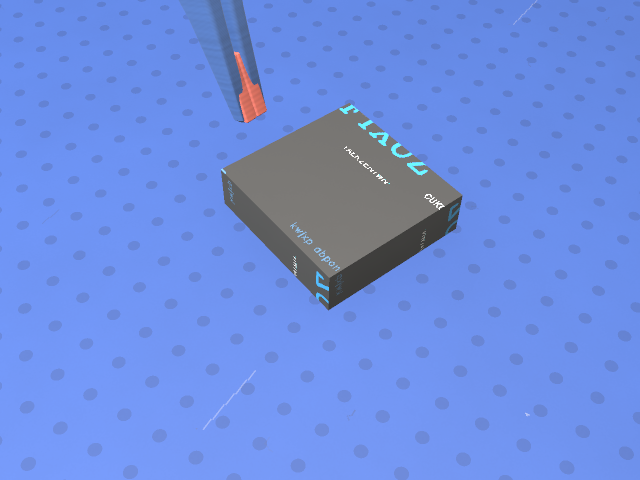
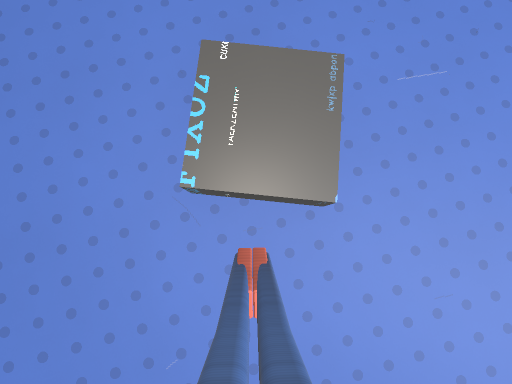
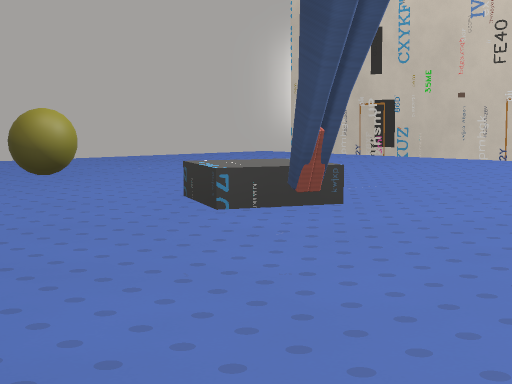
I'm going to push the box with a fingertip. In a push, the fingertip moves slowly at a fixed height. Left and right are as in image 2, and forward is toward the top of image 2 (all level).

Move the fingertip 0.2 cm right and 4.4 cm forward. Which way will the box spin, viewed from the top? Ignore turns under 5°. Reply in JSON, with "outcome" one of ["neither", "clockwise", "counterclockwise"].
{"outcome": "neither"}

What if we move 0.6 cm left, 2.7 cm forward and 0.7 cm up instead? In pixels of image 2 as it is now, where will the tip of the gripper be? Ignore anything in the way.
[238, 197]
